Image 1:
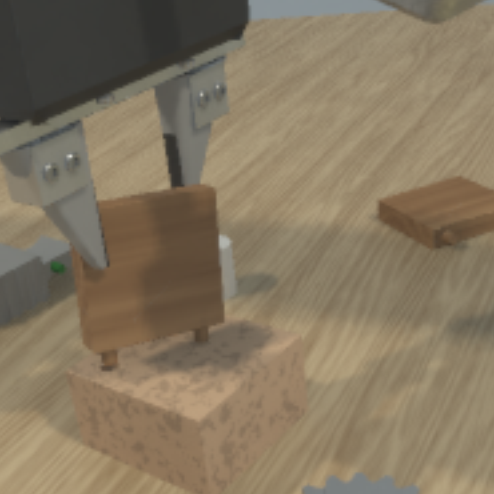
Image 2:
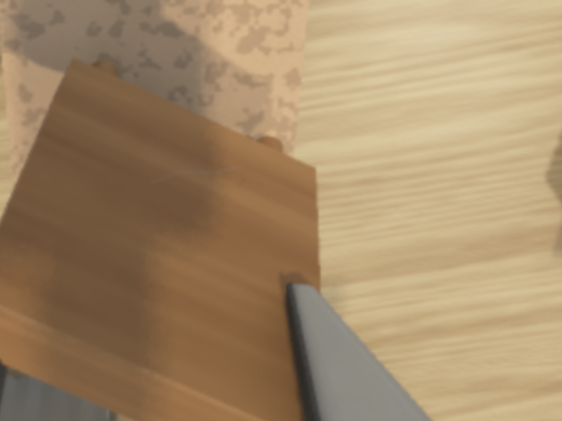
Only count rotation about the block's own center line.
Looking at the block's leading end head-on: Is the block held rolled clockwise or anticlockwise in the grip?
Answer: anticlockwise
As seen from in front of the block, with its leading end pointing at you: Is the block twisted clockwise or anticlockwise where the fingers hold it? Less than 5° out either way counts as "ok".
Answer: anticlockwise
